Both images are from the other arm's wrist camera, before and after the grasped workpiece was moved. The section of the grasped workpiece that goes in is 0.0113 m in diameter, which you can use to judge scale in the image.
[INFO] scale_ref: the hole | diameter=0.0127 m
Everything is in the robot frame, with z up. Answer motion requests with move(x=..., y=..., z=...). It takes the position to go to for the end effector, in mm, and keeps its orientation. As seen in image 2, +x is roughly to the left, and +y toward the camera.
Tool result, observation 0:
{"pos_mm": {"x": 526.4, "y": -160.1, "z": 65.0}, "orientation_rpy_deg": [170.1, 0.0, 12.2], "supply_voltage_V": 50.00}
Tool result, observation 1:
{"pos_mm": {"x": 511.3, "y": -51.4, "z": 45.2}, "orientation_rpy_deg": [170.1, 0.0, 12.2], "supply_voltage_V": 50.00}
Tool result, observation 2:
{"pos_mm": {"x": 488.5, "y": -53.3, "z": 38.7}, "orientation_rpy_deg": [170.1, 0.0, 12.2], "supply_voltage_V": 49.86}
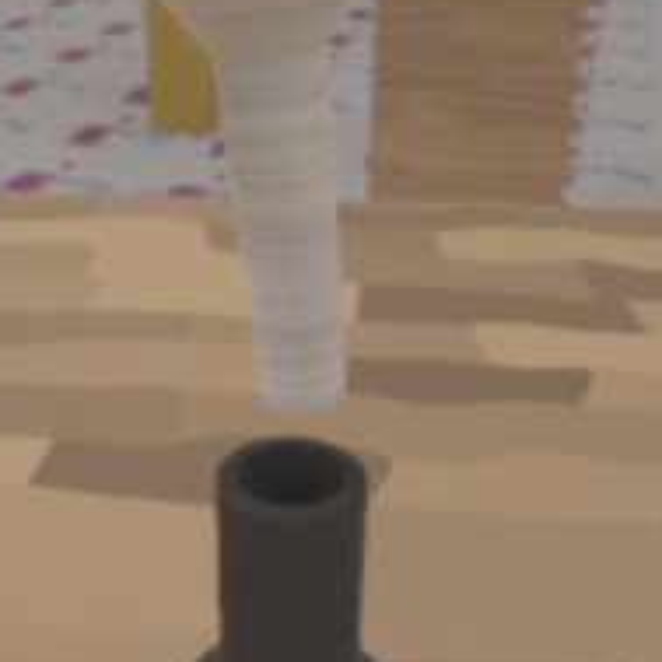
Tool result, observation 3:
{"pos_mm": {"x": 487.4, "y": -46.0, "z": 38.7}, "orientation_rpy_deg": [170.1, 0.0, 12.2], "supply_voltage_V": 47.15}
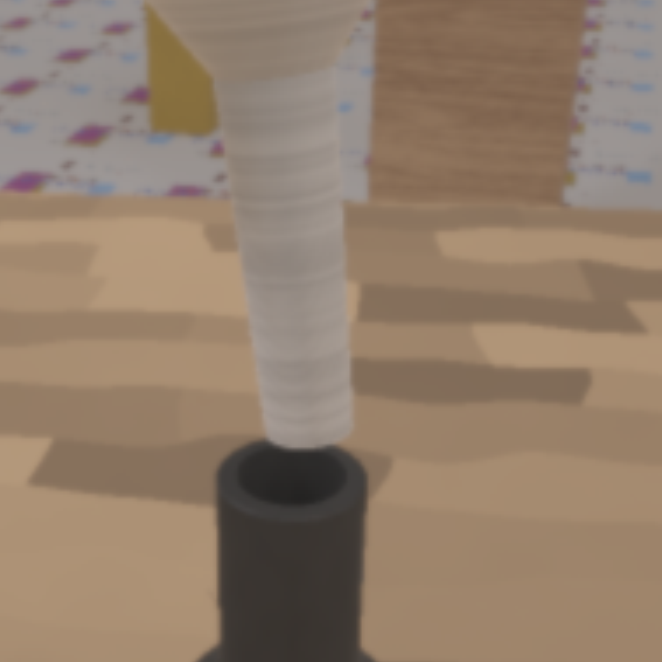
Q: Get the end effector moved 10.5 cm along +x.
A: move(x=592.4, y=-46.0, z=38.7)
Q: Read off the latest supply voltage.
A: 47.15 V
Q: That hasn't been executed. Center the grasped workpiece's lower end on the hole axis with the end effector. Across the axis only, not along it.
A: move(x=489.8, y=-54.4, z=38.7)
